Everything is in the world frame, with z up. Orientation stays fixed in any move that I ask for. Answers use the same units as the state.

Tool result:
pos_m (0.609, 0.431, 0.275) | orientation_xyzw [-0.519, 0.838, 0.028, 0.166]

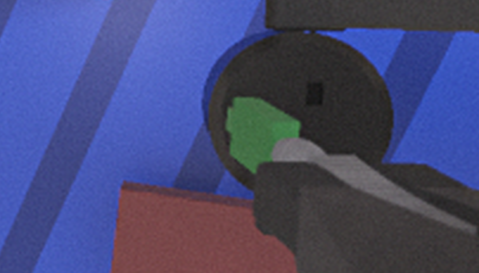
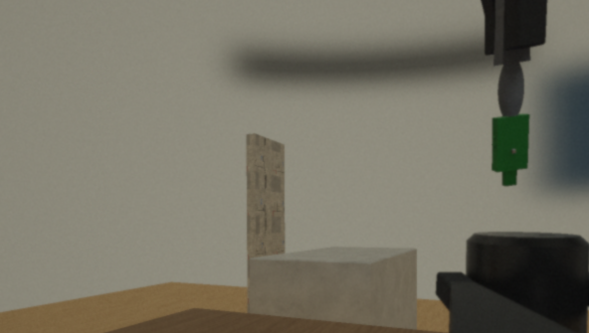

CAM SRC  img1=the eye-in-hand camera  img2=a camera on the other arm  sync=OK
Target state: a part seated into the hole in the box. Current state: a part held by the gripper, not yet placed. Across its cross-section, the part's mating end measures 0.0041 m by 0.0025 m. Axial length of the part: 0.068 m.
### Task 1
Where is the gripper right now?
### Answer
(0.609, 0.431, 0.275)
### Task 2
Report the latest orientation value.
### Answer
[-0.519, 0.838, 0.028, 0.166]
